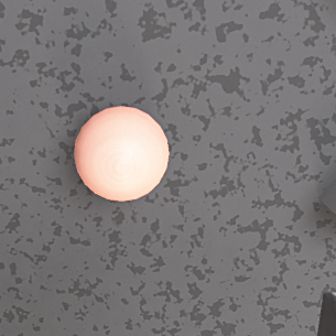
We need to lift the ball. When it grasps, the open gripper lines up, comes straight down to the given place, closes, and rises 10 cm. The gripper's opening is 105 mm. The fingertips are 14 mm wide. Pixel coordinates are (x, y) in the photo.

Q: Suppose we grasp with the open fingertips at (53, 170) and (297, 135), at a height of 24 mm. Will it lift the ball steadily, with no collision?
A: Yes.
